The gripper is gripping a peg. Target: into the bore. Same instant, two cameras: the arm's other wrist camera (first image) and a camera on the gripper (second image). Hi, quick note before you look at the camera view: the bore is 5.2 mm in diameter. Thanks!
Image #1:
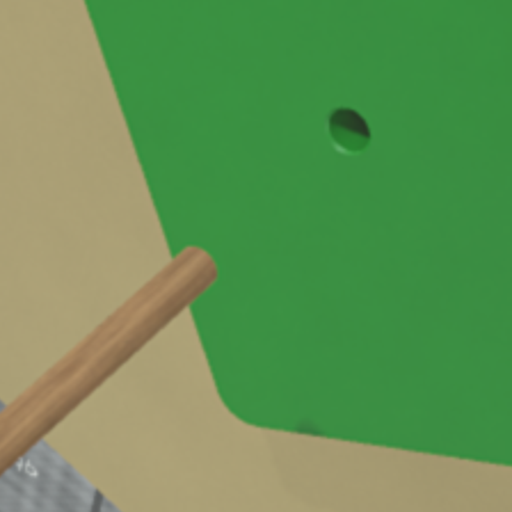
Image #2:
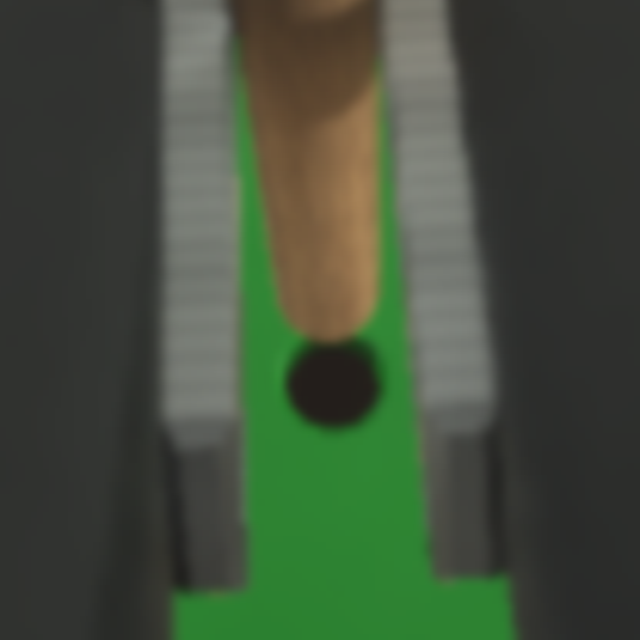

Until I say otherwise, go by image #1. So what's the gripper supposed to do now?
It's lined up and straight, so slide it straight in.
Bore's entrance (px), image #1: [347, 131]
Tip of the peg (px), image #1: [199, 265]
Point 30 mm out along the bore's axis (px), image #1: [182, 279]
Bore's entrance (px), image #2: [332, 378]
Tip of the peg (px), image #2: [326, 289]
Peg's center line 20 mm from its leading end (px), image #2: [319, 198]
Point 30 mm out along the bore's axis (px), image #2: [326, 276]
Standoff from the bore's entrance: 27.4 mm
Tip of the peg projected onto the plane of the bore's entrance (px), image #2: [331, 380]
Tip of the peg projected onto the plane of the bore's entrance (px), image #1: [348, 131]
